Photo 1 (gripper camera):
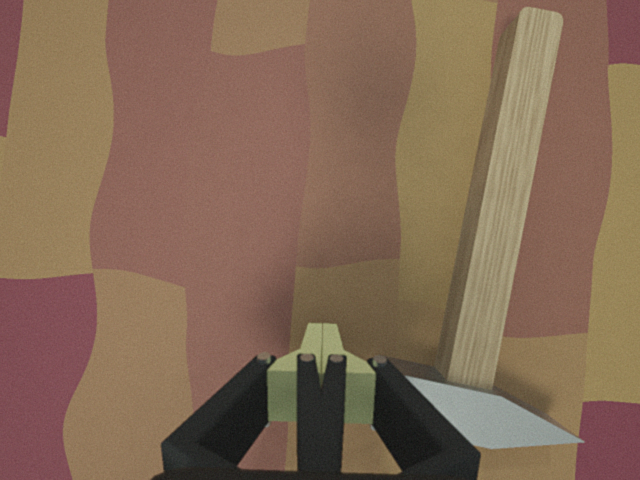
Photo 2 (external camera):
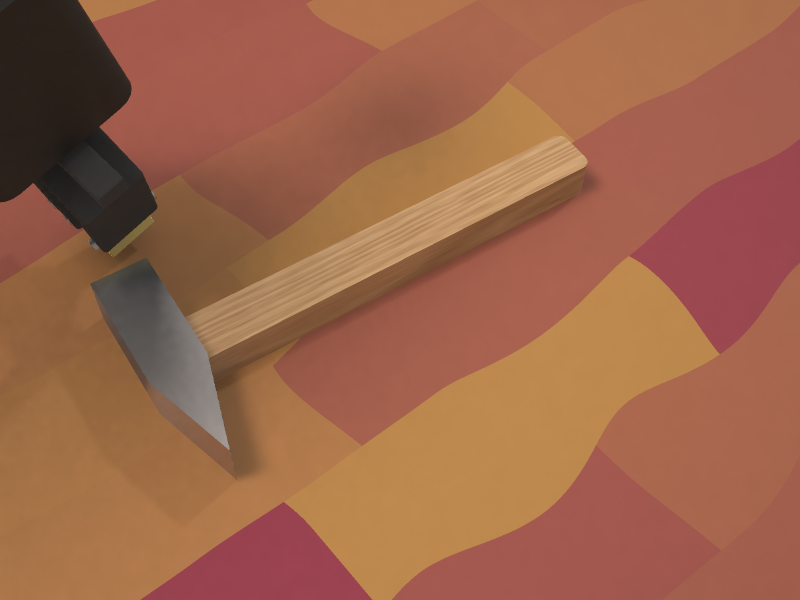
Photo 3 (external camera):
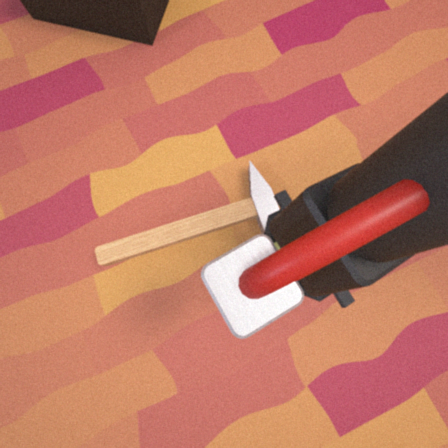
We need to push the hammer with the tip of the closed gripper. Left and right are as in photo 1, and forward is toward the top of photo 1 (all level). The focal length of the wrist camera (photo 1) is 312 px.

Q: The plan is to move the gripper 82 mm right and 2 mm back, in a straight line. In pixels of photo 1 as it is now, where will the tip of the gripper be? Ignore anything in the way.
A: [505, 349]

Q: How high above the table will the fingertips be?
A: 7 mm

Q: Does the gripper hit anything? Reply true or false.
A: true
